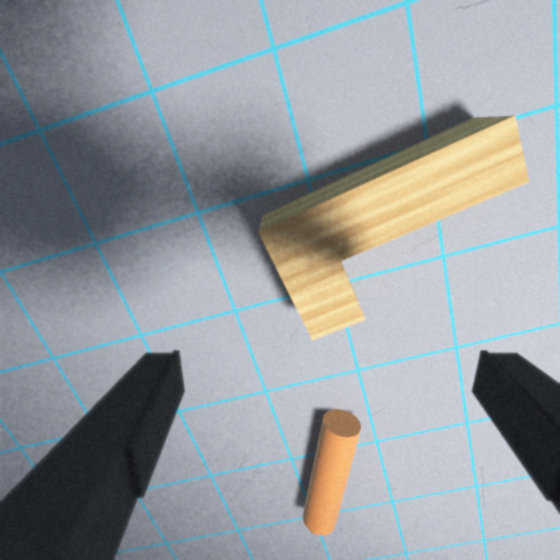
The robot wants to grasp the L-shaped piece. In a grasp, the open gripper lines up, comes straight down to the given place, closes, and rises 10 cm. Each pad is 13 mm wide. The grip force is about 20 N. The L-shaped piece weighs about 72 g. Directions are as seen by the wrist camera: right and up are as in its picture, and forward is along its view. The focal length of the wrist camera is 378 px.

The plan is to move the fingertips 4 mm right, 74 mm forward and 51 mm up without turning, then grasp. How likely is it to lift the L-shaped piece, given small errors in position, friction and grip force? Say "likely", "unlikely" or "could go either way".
unlikely
